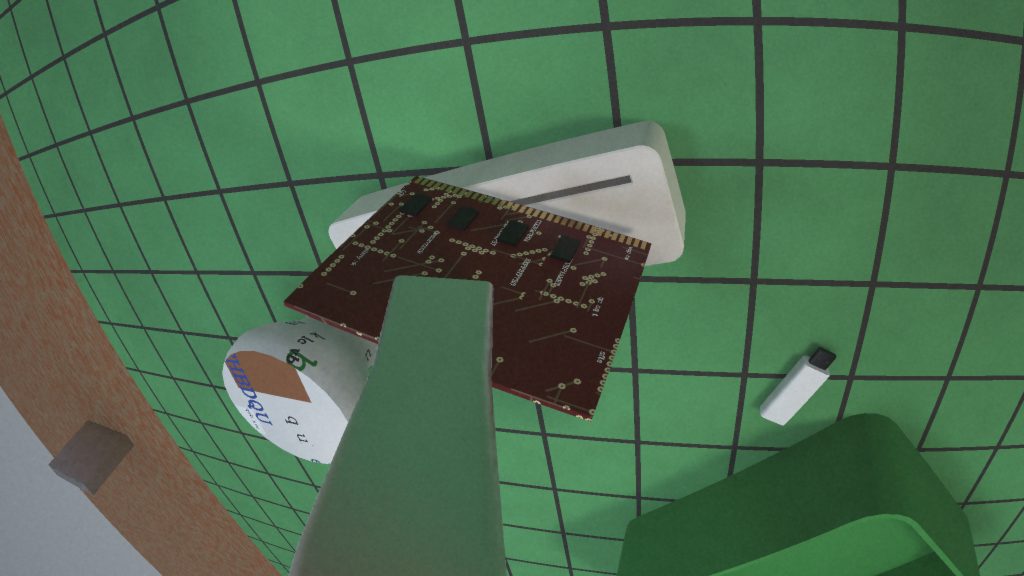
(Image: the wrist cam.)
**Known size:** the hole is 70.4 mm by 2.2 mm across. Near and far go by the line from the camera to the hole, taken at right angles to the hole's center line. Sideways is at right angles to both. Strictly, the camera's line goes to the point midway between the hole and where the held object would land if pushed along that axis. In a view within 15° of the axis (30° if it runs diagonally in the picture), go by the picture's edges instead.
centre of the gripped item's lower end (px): (528, 208)
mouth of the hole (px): (511, 205)
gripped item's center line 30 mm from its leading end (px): (485, 269)
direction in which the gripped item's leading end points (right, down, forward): [0.36, -0.58, 0.73]
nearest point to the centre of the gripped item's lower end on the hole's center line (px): (506, 212)
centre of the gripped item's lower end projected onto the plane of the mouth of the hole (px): (532, 201)
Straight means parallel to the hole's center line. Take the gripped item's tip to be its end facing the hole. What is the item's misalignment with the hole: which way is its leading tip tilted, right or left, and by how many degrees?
Right, 3.2 degrees
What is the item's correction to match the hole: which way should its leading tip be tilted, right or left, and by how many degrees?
Left, 3.2 degrees
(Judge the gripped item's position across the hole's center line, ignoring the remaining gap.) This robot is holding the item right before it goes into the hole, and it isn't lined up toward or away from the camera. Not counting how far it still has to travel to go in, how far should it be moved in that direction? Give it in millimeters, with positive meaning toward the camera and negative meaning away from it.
-4.6 mm
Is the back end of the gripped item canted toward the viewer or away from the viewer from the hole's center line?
away
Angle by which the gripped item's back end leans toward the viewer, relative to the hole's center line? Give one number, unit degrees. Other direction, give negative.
-4.1
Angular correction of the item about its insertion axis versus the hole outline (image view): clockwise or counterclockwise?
counterclockwise
